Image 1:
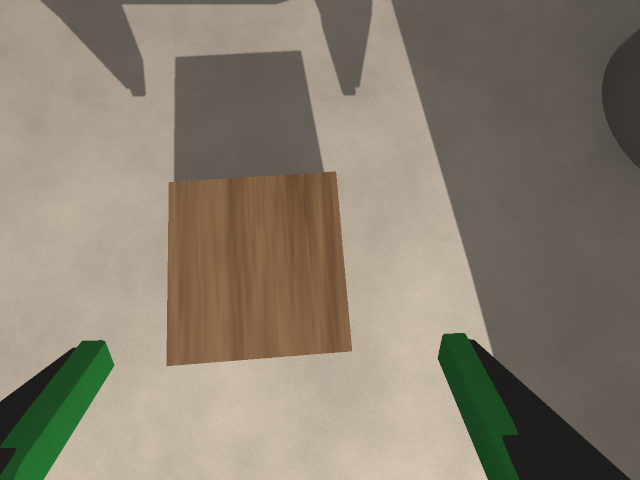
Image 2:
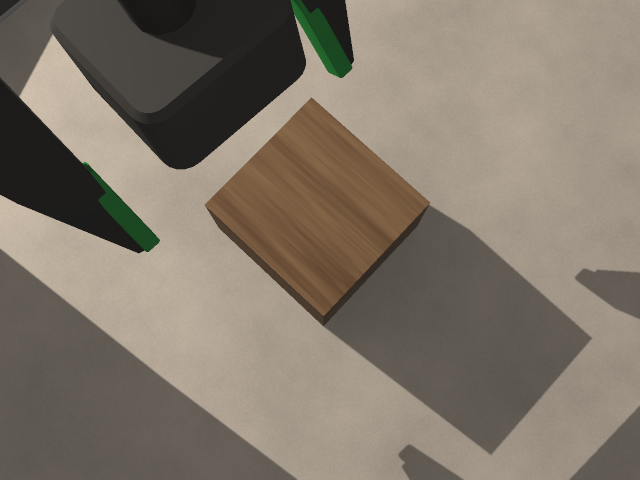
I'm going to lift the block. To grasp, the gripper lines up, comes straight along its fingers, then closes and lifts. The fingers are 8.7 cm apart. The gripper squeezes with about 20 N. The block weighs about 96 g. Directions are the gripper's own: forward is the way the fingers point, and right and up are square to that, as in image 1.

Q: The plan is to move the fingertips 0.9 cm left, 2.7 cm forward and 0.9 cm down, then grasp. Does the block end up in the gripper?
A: Yes.
